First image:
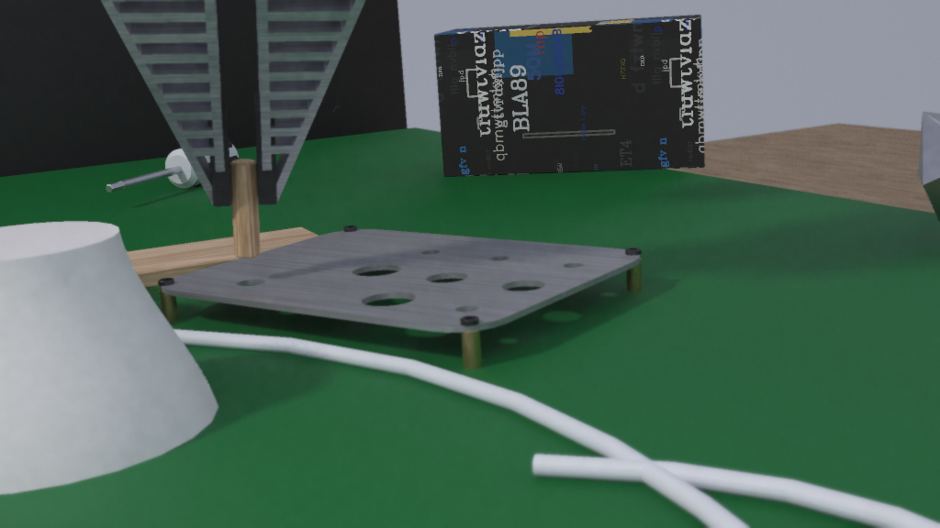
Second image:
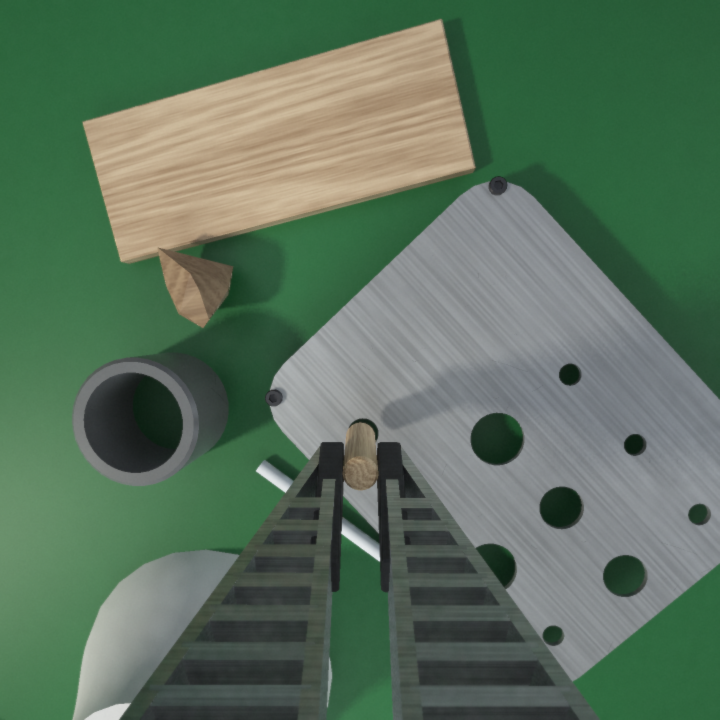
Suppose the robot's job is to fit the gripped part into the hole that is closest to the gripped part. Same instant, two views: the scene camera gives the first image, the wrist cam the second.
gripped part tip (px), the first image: (247, 255)
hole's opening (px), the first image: (251, 282)
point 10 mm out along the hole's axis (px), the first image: (248, 252)
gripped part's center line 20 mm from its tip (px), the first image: (244, 194)
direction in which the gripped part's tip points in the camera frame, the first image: [-0.01, 0.96, 0.28]
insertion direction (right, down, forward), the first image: [0.06, 0.97, 0.22]
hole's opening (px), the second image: (363, 433)
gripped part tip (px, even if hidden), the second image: (360, 436)
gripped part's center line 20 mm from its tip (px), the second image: (360, 458)
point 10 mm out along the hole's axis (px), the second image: (361, 440)
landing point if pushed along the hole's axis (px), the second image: (362, 430)
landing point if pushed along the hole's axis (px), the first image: (250, 281)
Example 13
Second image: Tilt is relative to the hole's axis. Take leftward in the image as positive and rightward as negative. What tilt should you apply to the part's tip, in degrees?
-3°
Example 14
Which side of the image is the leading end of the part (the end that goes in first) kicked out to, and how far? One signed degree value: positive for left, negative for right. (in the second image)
3°
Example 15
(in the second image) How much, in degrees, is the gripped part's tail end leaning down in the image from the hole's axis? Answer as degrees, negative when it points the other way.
4
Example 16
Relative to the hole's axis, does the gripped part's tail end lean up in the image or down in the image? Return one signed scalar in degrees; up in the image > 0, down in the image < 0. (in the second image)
-4
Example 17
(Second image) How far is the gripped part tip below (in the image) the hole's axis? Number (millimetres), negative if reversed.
-1
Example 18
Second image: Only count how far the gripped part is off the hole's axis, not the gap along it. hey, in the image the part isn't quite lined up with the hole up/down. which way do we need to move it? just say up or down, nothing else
down
